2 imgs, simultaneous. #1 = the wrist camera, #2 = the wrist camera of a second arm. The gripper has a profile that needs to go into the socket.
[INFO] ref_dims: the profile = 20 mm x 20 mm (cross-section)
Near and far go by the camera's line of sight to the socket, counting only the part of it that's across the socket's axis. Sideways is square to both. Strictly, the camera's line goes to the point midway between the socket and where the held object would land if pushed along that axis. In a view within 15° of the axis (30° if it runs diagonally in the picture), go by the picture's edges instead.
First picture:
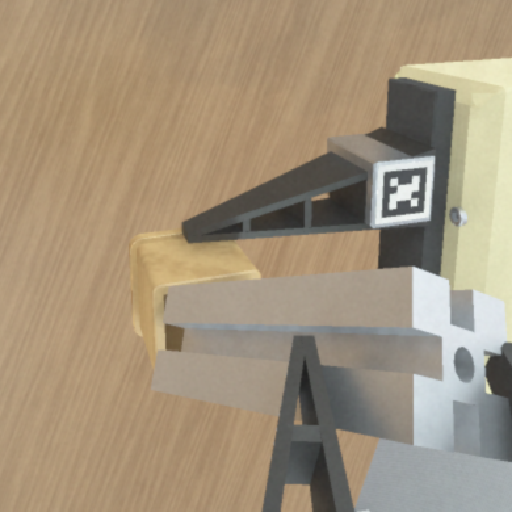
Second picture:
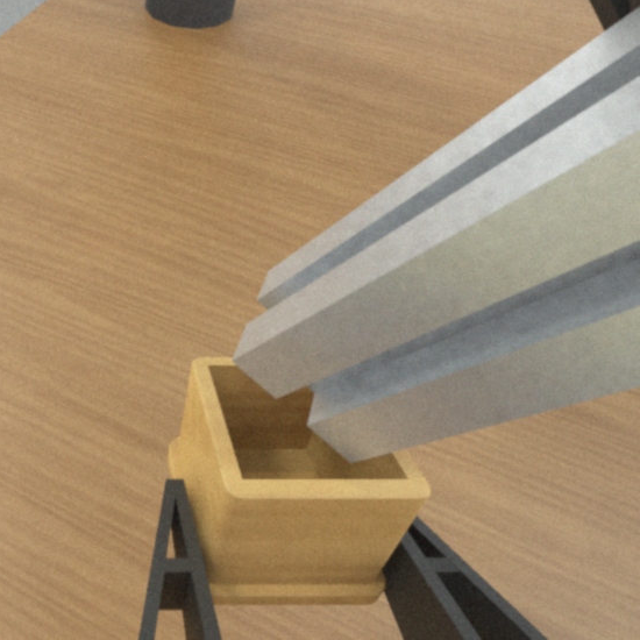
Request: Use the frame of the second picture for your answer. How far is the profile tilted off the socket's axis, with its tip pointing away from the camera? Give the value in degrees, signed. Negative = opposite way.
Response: 5

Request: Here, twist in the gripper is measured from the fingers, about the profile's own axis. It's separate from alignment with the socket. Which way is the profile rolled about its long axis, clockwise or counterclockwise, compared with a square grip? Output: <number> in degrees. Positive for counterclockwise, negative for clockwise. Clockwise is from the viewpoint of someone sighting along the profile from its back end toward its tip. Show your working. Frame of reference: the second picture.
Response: Across its tip, its midline runs from (251, 311) to (360, 404)
Square in the fingers, that would run from (249, 319) to (360, 395)
So it's rolled about 9° clockwise
Final answer: -9

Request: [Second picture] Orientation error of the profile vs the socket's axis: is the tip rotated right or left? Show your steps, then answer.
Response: Tip at (306, 358)
30 mm back along its center line: (556, 235)
If it were straight, that would be at (378, 143)
The difference has a component of 203.2 px right
At about 12.1 px/mm, that's 203.2 / 12.1 = 16.8 mm
Its back end leans asin(16.8 / 30) = 34° that way, so its tip points left
Final answer: left

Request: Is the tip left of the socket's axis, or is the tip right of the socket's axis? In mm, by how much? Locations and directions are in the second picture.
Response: 1.1 mm left

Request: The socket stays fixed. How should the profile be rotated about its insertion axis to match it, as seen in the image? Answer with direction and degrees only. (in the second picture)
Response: counterclockwise 27 degrees

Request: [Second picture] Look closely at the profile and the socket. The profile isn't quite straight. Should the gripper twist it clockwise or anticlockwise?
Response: anticlockwise

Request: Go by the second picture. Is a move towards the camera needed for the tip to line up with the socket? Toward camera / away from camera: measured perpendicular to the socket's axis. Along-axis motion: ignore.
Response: yes

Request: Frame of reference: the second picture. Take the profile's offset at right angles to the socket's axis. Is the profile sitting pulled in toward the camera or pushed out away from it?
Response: Pushed out away from the camera, 4.2 mm.
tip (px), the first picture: (200, 345)
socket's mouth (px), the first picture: (209, 328)
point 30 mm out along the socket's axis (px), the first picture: (259, 425)
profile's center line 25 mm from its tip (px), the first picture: (279, 351)
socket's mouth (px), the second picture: (296, 415)
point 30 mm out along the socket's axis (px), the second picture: (364, 220)
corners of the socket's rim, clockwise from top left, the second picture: (207, 365), (338, 365), (408, 479), (242, 479)
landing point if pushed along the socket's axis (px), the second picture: (294, 393)
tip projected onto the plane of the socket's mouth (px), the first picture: (191, 326)

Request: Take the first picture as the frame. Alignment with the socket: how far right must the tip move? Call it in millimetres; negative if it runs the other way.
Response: 3.4

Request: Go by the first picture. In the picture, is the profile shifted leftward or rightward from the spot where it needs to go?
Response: It's shifted leftward.
